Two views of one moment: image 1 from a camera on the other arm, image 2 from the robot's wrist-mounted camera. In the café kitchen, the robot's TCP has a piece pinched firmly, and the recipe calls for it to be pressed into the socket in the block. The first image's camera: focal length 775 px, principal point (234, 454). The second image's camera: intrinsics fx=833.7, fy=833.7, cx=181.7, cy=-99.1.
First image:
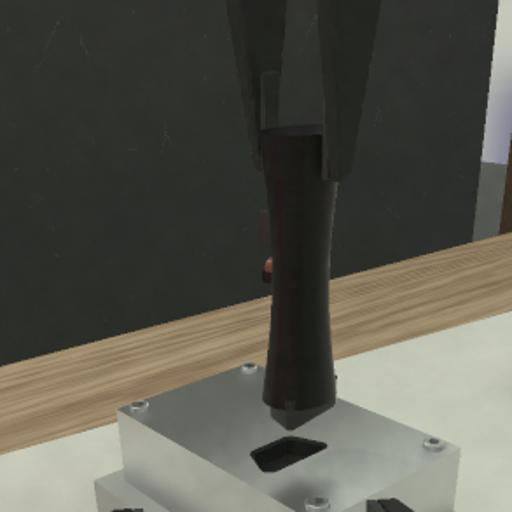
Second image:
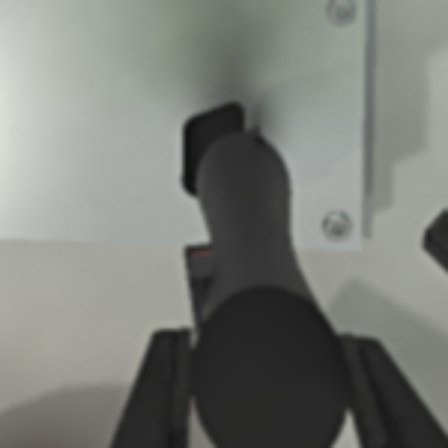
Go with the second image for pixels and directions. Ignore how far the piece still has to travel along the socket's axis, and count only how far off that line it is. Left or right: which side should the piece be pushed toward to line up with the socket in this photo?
left
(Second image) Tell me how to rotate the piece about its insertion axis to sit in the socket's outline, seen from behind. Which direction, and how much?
Clockwise, 9 degrees
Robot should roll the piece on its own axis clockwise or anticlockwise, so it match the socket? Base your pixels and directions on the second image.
clockwise
